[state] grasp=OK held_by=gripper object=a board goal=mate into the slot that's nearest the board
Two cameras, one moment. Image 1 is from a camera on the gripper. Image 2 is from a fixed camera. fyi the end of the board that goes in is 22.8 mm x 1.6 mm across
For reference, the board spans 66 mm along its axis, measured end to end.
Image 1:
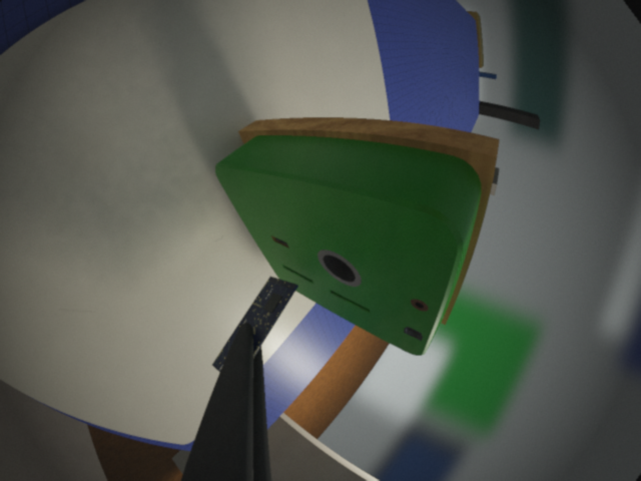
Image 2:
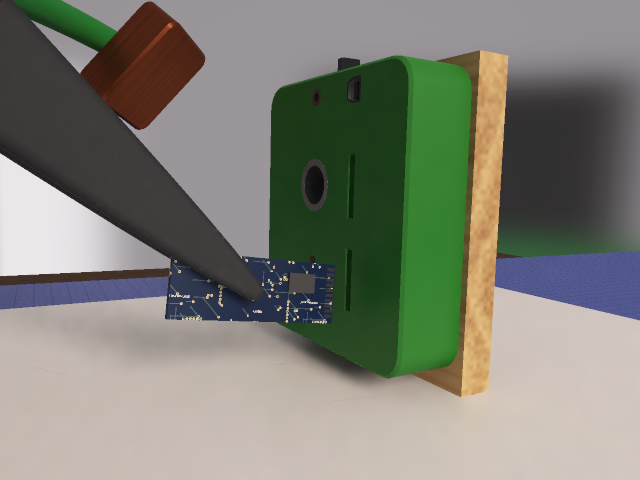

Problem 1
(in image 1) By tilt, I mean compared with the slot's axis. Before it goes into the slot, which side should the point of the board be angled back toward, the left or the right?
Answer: It should be angled back toward the right.

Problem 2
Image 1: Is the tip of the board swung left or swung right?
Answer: It's swung left.

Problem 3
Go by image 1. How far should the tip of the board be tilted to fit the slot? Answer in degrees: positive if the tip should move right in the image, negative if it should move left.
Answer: +8°

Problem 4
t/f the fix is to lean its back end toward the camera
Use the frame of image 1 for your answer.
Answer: false

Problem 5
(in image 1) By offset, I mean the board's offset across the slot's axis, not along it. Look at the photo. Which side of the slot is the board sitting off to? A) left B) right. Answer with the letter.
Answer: A

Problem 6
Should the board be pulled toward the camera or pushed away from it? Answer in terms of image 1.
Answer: pulled
